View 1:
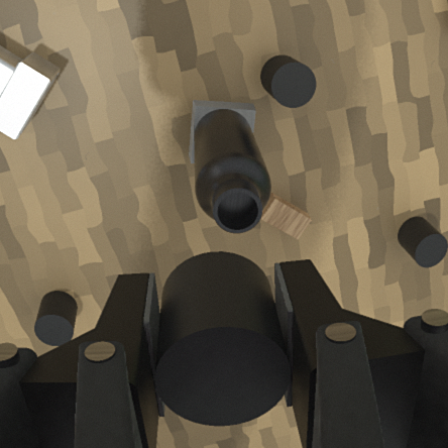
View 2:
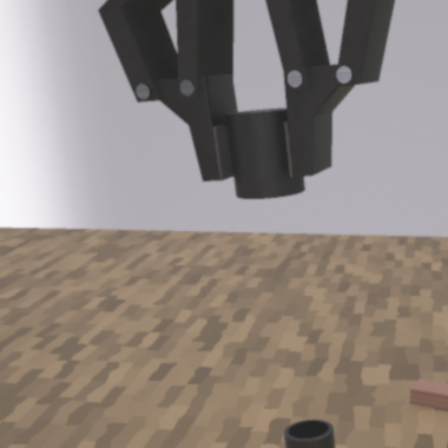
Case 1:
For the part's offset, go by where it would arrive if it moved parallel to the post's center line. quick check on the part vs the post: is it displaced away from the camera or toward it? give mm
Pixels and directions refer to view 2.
away from the camera, 18 mm

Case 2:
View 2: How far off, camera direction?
18 mm too far from the camera.

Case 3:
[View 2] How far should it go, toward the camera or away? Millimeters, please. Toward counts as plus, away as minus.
+18 mm

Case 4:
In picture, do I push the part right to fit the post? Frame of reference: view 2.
Yes

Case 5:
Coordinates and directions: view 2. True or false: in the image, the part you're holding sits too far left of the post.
True

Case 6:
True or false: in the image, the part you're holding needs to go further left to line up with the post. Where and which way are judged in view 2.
False
